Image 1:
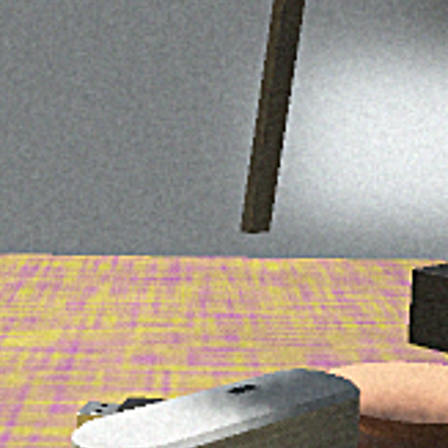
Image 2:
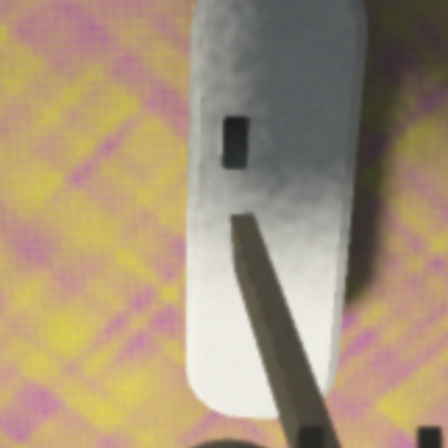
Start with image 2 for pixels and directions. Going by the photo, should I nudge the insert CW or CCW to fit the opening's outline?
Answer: Nudge it 5° CW.
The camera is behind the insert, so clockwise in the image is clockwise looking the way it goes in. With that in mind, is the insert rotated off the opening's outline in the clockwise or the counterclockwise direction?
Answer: It's rotated off in the counterclockwise direction.
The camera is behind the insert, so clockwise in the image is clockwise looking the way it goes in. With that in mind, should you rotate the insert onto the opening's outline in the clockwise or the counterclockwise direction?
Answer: Rotate it in the clockwise direction.
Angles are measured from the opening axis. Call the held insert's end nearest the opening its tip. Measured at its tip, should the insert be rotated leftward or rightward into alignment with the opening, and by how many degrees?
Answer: Rightward, 7°
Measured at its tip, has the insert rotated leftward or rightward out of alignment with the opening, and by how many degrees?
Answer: Leftward, 7°
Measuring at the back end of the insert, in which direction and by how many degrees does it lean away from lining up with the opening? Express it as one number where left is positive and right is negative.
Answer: -7°
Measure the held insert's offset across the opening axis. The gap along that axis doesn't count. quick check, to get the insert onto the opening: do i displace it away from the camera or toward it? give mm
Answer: away from the camera, 1.4 mm
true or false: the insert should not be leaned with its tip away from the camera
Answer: true
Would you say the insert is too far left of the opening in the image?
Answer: No
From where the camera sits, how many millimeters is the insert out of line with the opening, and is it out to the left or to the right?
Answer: 0.8 mm, to the right
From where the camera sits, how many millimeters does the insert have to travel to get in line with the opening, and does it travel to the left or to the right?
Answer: 0.8 mm, to the left
